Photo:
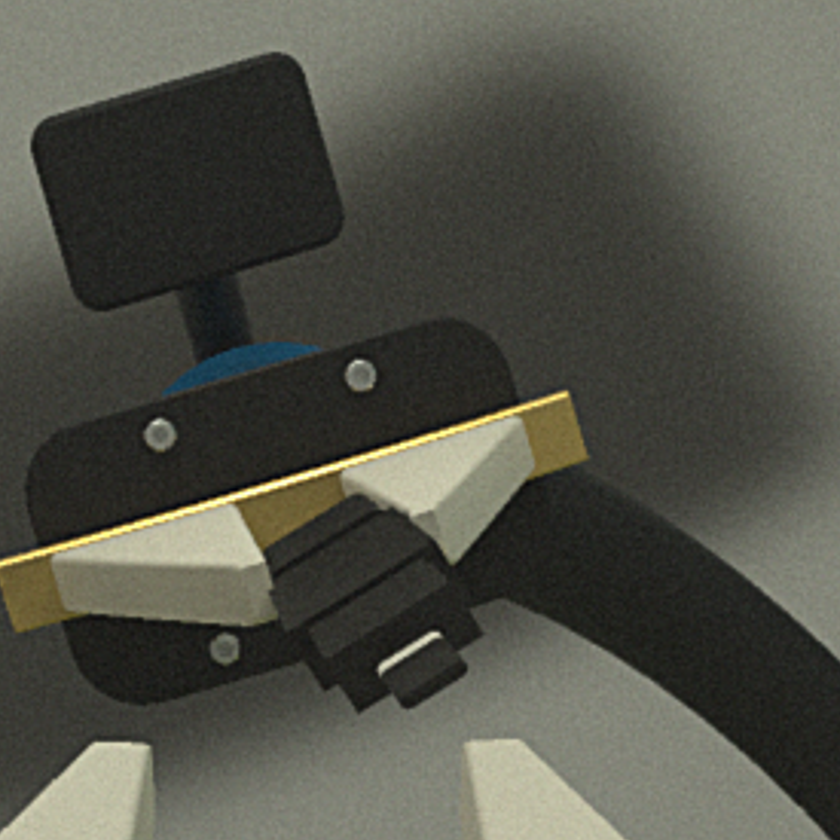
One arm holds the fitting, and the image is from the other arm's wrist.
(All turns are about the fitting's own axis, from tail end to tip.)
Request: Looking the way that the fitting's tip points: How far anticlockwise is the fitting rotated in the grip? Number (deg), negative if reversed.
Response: -15
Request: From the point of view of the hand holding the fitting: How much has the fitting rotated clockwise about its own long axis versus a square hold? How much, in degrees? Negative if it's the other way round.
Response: 15
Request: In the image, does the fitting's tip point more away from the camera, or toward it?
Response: toward
